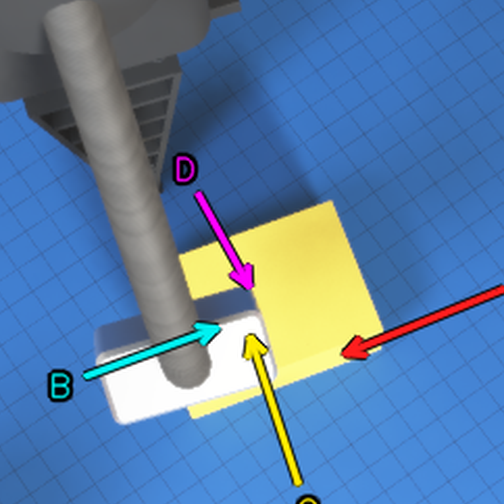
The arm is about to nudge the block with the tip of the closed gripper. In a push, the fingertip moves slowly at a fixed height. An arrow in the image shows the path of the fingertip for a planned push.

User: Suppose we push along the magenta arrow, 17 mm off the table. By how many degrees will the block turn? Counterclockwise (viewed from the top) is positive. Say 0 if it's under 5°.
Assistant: 0
